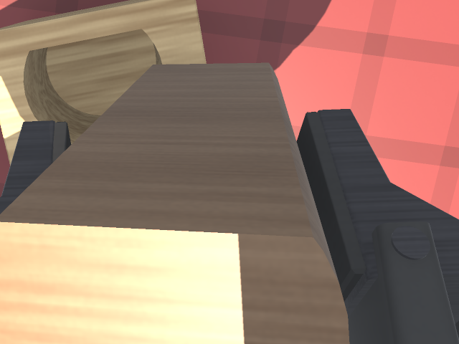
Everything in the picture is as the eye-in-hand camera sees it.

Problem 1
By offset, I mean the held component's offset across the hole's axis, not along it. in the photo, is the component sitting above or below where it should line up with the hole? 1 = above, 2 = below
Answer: 2

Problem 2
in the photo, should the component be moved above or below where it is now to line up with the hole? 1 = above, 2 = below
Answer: 1

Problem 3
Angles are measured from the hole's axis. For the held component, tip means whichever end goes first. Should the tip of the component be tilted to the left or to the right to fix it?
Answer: The tip should be tilted to the left.

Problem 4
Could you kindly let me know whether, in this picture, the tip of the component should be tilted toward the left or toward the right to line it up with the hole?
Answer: The tip should be tilted toward the left.

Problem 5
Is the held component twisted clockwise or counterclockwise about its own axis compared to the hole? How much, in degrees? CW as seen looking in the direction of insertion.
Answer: Clockwise, 8.5 deg

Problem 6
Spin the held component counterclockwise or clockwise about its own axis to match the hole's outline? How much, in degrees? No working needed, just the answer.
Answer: Counterclockwise, 8.5 deg

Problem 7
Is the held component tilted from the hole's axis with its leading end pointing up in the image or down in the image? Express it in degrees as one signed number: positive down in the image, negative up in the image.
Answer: -1.8

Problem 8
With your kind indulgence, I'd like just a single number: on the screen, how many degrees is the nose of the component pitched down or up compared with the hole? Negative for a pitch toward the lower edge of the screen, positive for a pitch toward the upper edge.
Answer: +1.8°
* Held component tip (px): [210, 102]
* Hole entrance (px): [93, 81]
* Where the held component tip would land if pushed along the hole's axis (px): [207, 98]
